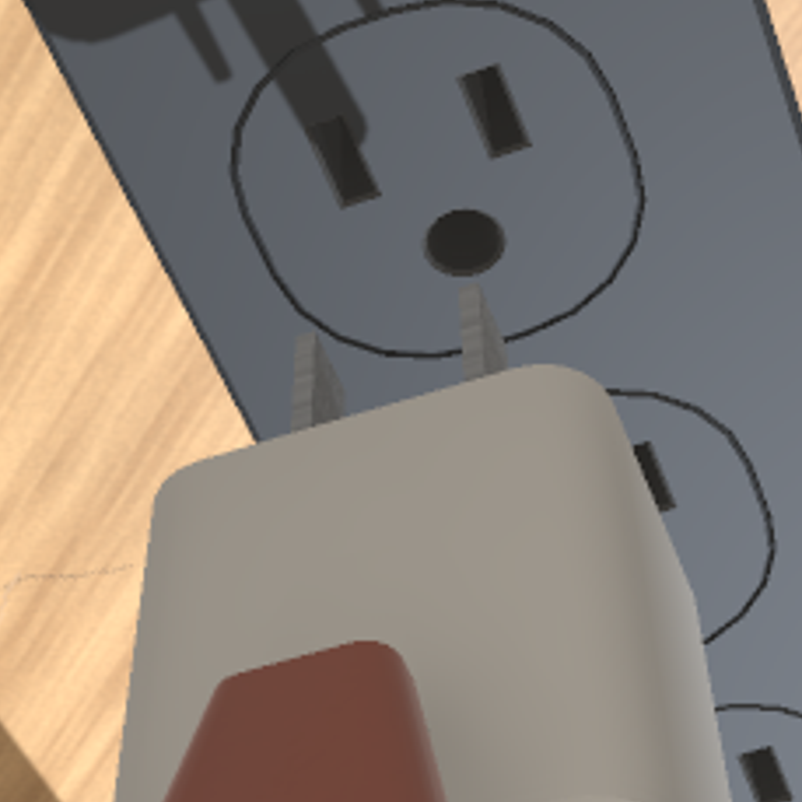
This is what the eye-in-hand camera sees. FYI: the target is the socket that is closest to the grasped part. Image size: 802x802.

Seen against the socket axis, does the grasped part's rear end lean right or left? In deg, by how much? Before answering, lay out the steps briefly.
Tip at [424, 386]
30 mm back along its center line: [435, 716]
If it were straight, that would be at [452, 706]
The difference has a component of 17.9 px left
At about 16.16 px/mm, that's 17.9 / 16.16 = 1.1 mm
Its rear end leans asin(1.1 / 30) = 2° that way, so its tip points right
Final answer: left, 2°
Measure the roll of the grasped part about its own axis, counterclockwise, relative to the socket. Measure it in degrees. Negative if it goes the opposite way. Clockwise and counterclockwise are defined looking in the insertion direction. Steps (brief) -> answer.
Across its tip, its midline runs from [336, 412] to [514, 360]
Matched to the socket, that would run from [336, 412] to [514, 361]
So it's rolled about 0°
Final answer: 0
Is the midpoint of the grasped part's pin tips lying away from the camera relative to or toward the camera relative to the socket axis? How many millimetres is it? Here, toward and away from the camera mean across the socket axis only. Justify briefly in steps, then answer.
Tip at [424, 386], socket at [439, 187]
Gap along the axis ≈ 14.8 mm
Pushed straight in, it lands at [414, 267]
Its miss has a component of 77.6 px away from the camera
Scale that way ≈ 10.13 px/mm
Offset = 77.6 / 10.13 = 7.7 mm
Final answer: away, 7.7 mm
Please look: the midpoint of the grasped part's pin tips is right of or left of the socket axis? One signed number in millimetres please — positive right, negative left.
-2.7
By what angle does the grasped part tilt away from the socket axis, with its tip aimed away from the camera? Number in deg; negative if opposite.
-1
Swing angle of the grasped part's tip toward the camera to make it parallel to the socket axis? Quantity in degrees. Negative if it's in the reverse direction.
-1
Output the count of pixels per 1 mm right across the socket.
12.5
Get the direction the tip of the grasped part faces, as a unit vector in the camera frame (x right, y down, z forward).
[-0.02, -0.49, 0.87]
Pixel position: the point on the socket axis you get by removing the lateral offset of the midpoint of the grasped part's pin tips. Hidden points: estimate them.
[452, 302]
